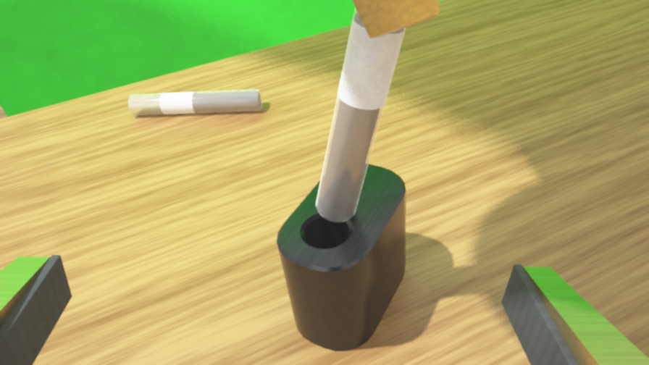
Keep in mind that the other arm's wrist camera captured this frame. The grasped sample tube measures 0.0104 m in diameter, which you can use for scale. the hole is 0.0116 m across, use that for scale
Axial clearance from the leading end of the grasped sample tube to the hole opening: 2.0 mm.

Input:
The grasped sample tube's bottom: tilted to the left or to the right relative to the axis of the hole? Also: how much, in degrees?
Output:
14.8° left
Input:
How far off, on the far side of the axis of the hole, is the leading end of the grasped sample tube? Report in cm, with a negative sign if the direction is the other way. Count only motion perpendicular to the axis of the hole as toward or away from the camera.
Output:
0.49
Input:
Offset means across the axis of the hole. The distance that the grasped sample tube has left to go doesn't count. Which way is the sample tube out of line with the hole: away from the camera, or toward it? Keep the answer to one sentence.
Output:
It is out of line away from the camera.
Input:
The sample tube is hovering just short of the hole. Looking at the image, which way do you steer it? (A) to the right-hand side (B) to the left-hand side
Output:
B
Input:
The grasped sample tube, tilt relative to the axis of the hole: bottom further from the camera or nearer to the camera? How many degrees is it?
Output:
1.3° further
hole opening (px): [326, 229]
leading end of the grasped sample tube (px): [335, 209]
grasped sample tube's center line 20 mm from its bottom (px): [350, 146]
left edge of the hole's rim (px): [303, 232]
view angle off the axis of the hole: 46.0°
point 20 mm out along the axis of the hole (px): [317, 166]
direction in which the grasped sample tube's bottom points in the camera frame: [-0.17, 0.77, 0.62]
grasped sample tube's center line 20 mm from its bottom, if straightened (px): [327, 145]
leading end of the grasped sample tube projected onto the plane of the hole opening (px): [335, 215]
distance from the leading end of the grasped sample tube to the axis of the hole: 0.56 cm
